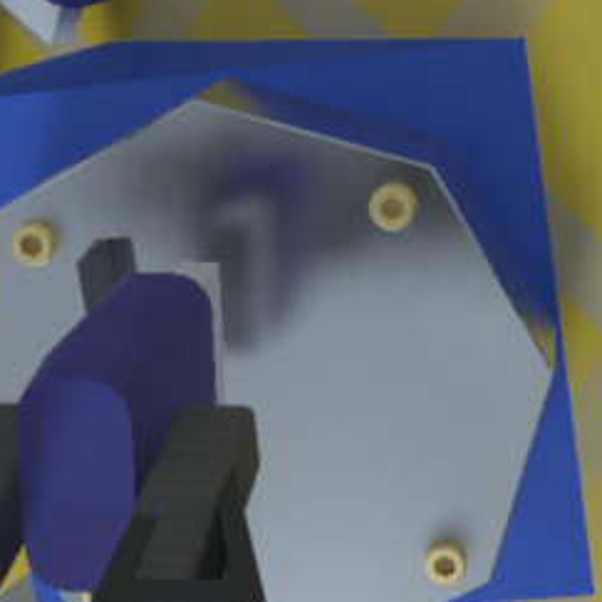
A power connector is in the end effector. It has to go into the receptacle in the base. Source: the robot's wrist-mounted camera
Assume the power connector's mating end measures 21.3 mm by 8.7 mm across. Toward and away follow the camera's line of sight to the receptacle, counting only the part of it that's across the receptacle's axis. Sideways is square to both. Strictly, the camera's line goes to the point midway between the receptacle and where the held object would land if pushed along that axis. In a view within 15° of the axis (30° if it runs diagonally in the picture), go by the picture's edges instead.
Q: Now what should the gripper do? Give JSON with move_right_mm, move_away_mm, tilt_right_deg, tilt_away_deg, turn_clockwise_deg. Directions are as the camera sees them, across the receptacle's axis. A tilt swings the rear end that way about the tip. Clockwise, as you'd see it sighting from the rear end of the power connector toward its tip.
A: {"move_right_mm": -10.9, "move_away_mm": 9.2, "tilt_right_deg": 0, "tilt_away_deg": 0, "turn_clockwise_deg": -7}
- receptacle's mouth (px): (114, 308)
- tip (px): (192, 332)
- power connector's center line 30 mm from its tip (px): (94, 463)
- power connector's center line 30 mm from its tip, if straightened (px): (94, 463)
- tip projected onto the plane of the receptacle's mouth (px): (209, 310)
